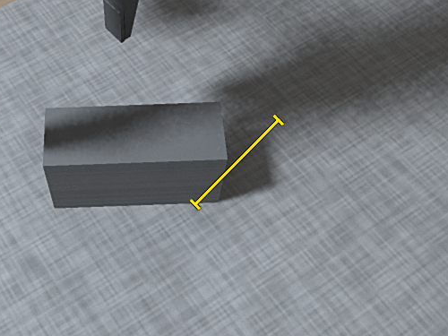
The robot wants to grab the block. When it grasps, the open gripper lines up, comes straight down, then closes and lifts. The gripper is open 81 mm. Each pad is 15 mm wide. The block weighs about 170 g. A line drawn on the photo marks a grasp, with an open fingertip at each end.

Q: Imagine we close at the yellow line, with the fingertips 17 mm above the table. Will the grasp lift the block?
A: No.
